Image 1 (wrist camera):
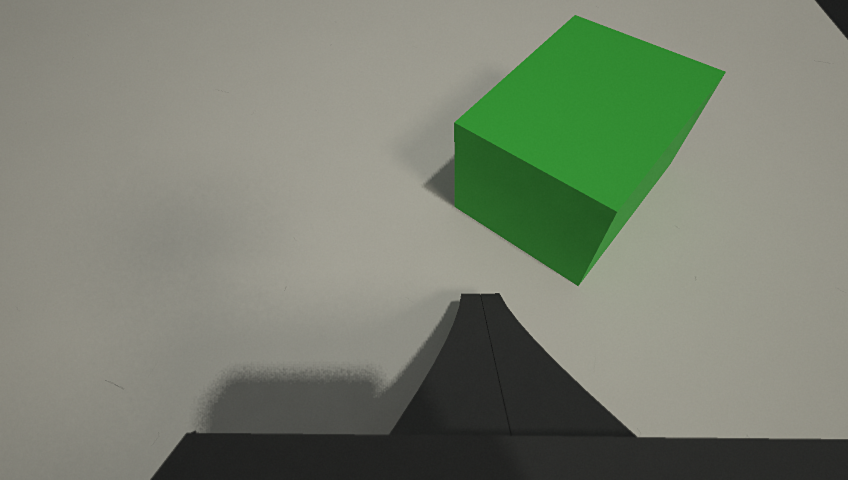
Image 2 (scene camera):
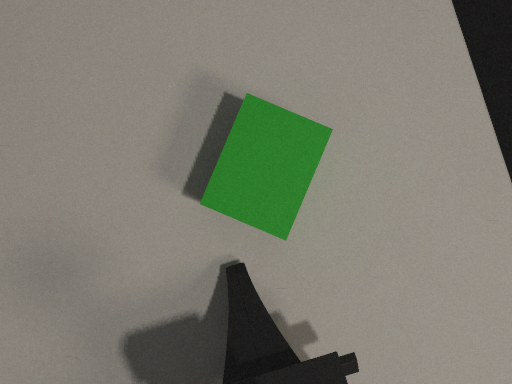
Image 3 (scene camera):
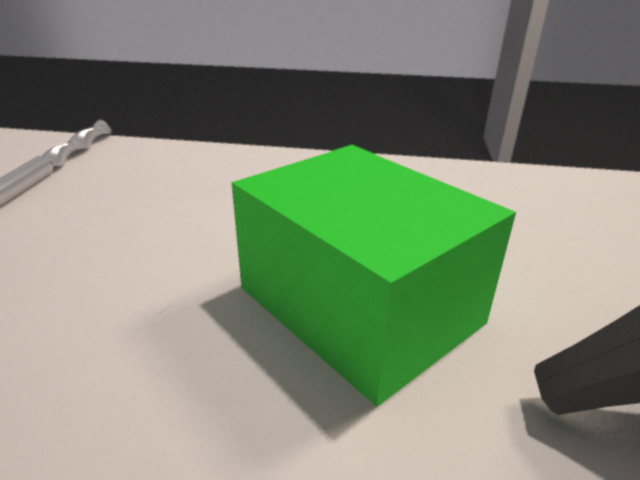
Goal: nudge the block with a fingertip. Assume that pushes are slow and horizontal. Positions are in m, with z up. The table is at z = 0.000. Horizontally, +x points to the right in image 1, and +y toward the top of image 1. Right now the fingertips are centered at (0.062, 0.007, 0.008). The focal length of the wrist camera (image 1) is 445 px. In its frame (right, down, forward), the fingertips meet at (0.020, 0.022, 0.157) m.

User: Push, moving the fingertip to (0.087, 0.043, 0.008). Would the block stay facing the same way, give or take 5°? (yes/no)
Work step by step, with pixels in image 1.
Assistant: The push goes from (480, 301) to (538, 216).
In image 1, it goes mostly up.
The center of mass is at (576, 146). Projected to the push's height, it's at (568, 172).
The push's line passes through the center of mass.
Pushing up, through the center of mass, slides it with almost no turn.
Answer: yes
